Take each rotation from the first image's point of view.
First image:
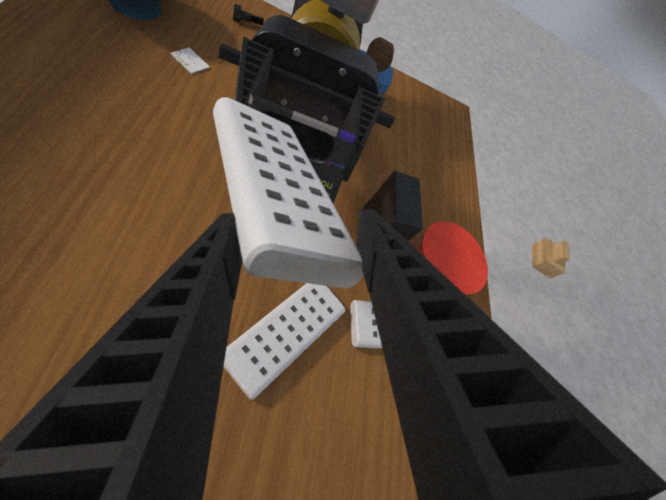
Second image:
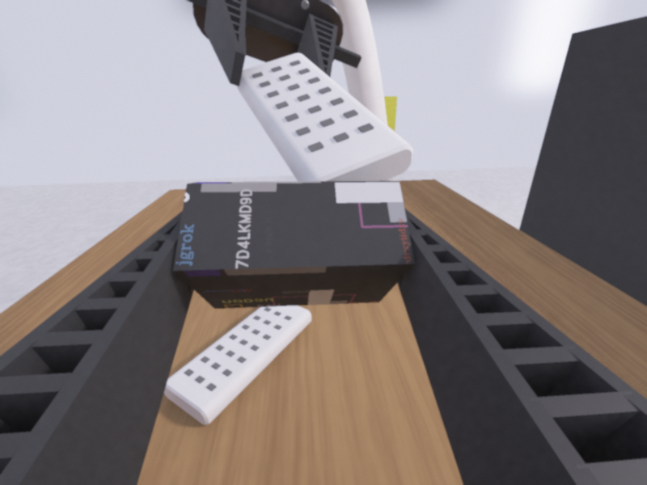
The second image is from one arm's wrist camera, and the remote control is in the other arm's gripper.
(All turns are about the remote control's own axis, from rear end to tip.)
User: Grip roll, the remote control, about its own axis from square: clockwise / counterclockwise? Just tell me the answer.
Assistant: Clockwise
